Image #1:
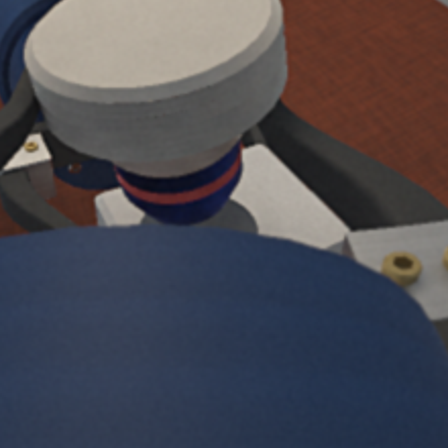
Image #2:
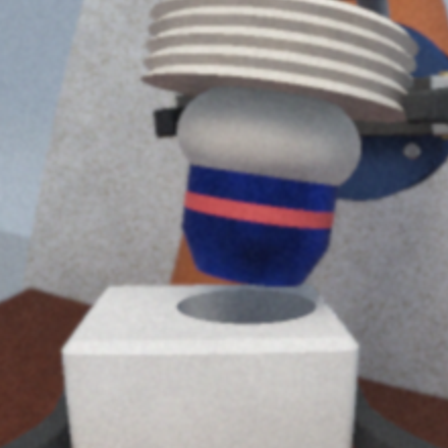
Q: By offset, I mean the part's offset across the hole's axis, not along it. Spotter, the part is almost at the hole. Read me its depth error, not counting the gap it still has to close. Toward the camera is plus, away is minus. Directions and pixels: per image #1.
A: -5 mm
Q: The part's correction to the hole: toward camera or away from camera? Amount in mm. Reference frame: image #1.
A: Toward camera, 5 mm.
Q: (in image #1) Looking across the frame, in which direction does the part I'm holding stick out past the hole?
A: To the left.
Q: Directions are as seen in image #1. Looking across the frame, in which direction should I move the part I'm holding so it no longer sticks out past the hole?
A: To the right.
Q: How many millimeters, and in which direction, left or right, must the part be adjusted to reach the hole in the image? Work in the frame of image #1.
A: 3 mm, right
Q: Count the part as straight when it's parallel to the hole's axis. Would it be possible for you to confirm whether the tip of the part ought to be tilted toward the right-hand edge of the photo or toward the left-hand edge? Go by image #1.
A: It ought to be tilted toward the left-hand edge.
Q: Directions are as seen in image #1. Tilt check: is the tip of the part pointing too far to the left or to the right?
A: right
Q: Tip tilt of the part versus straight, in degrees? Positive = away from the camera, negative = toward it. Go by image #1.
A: +4°
